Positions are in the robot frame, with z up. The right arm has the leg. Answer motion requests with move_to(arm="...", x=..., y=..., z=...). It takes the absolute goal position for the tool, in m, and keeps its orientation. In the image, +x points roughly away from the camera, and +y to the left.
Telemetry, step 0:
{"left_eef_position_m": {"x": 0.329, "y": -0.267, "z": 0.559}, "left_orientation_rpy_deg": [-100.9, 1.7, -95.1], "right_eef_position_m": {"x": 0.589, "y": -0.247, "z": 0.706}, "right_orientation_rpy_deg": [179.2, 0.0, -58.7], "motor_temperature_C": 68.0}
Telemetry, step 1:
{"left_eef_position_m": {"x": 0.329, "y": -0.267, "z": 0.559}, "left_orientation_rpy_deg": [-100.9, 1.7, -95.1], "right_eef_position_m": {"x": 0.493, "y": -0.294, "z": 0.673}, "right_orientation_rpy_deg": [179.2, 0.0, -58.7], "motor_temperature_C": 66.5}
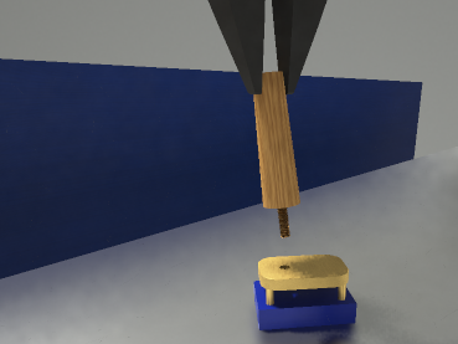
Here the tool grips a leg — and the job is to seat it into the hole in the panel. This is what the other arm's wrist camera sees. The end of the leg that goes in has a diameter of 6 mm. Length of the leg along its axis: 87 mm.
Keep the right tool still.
move_to(arm="right", x=0.493, y=-0.294, z=0.673)

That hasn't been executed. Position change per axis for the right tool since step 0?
{"x": -0.096, "y": -0.047, "z": -0.033}
